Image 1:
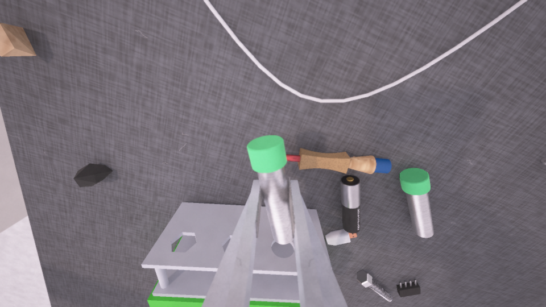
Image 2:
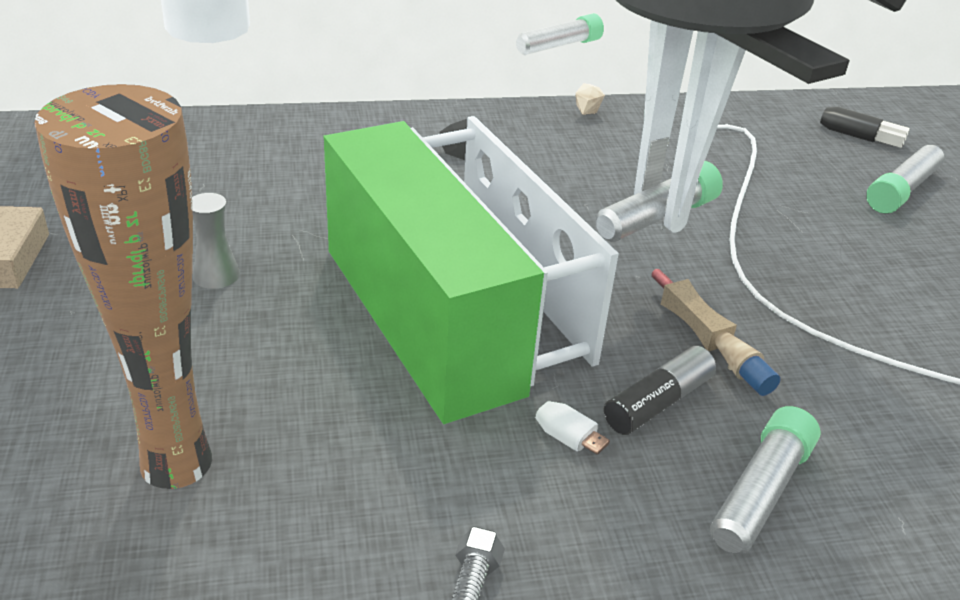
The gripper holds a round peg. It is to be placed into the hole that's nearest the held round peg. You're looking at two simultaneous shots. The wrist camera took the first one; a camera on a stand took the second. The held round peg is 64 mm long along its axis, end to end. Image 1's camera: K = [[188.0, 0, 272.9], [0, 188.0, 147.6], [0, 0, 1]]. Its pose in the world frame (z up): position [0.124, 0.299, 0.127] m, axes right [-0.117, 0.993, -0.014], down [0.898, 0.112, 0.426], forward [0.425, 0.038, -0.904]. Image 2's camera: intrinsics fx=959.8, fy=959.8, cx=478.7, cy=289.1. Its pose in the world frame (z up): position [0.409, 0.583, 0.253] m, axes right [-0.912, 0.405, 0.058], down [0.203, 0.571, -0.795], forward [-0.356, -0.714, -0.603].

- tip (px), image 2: (605, 227)
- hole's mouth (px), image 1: (282, 246)
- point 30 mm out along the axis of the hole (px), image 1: (286, 213)
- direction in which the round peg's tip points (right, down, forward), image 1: [0.17, 0.90, 0.41]
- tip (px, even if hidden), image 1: (284, 236)
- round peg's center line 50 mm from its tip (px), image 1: (270, 167)
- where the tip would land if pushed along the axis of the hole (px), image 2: (570, 235)
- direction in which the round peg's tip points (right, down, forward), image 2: [-0.76, 0.35, -0.55]
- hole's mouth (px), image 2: (569, 246)
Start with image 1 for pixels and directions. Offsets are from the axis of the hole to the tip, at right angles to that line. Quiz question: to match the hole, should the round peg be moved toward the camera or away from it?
Away from it
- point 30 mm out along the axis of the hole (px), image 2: (632, 230)
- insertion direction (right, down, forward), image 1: [-0.06, 0.90, 0.43]
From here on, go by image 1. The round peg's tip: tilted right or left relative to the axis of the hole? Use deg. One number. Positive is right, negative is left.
+13
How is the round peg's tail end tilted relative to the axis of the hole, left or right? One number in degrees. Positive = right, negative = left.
-13
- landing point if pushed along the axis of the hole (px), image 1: (282, 253)
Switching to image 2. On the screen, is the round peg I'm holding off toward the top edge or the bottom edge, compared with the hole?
top
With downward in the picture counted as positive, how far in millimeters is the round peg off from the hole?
-4.1 mm
